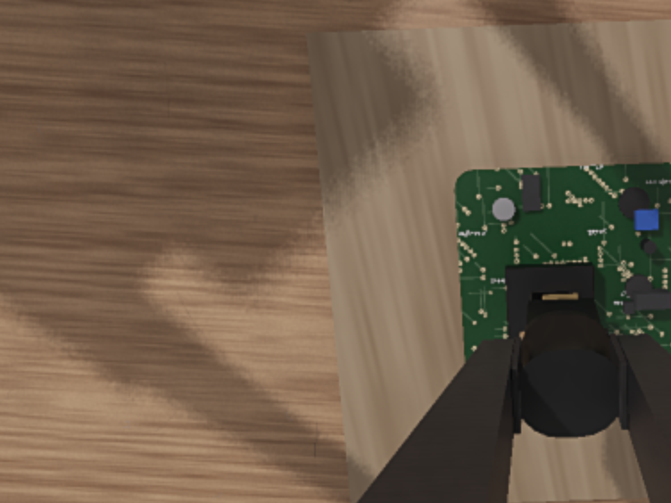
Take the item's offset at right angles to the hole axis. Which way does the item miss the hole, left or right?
right
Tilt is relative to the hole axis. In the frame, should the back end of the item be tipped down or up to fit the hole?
up
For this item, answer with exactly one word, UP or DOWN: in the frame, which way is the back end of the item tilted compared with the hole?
DOWN
